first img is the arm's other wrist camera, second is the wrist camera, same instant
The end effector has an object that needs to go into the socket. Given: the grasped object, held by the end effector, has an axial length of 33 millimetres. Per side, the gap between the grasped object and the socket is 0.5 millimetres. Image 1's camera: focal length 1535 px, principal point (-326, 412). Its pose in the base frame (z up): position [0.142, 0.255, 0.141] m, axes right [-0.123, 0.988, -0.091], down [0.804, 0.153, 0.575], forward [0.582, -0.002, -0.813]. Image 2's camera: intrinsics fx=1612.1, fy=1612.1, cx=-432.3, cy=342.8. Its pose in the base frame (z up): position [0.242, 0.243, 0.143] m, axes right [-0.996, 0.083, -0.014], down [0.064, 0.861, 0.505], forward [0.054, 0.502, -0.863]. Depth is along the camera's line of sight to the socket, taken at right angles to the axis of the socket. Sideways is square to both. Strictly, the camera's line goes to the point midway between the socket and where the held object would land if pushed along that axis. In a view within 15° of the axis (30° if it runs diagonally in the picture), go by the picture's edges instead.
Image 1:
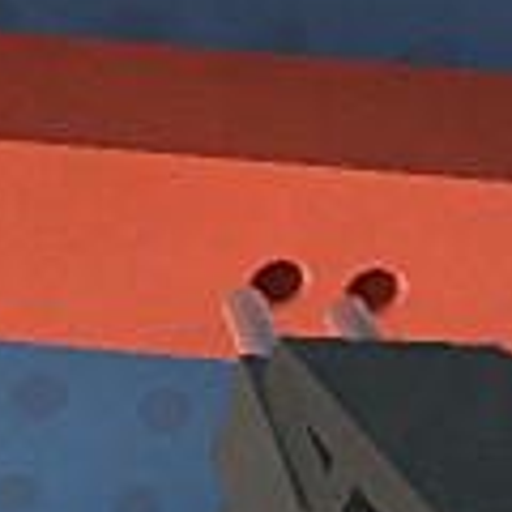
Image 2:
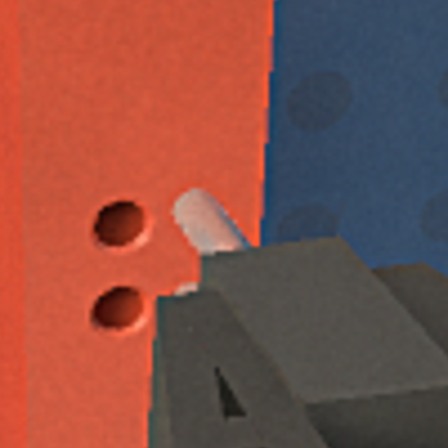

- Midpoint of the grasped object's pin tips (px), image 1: (294, 308)
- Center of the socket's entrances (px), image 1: (326, 289)
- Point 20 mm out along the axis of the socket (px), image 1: (395, 425)
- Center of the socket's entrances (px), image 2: (121, 270)
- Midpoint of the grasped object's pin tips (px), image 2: (192, 254)
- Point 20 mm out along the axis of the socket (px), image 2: (199, 399)
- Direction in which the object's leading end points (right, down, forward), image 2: [0.01, -0.51, 0.86]
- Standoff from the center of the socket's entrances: 9 mm
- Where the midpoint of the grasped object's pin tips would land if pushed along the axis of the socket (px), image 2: (157, 205)
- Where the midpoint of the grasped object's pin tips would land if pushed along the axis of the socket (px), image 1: (269, 254)

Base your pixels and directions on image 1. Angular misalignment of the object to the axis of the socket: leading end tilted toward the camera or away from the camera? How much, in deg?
0°

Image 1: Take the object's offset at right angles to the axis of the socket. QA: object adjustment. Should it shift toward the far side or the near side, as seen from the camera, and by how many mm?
Far side, 6 mm

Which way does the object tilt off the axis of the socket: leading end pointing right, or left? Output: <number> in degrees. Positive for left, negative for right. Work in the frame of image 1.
0

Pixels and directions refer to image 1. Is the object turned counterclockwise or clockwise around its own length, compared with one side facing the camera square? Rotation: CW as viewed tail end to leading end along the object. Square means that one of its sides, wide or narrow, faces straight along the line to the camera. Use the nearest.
Clockwise
